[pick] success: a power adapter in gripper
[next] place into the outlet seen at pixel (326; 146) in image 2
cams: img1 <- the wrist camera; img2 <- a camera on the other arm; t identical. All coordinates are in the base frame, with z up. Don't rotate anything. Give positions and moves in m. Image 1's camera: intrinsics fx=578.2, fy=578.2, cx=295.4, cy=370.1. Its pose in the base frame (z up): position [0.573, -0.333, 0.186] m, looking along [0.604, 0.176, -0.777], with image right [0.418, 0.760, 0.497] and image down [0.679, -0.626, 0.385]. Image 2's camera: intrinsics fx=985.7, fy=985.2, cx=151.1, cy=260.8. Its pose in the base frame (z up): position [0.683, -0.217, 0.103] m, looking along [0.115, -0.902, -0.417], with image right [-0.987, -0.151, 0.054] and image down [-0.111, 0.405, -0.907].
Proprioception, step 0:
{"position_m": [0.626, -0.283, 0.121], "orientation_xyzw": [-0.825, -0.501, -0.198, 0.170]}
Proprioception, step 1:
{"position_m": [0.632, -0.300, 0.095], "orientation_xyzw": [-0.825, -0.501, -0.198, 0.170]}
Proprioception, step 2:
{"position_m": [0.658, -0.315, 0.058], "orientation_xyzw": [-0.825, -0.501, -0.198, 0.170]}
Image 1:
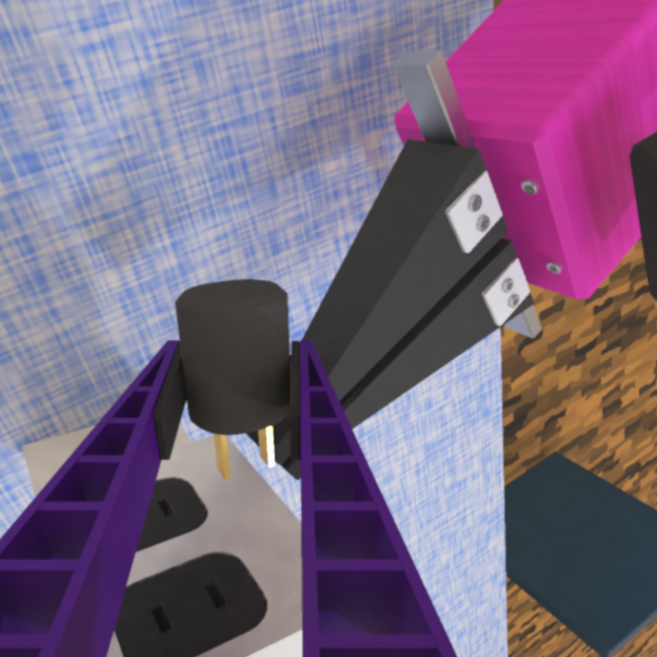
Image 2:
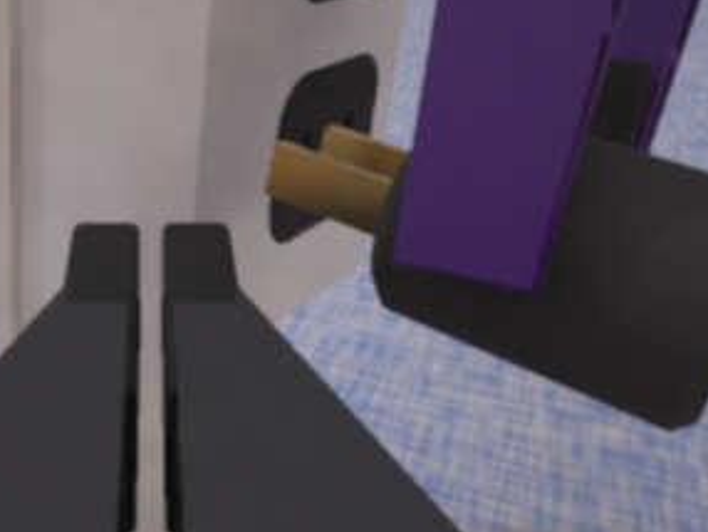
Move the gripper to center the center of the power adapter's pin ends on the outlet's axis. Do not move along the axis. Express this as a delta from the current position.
[-0.013, -0.024, -0.007]
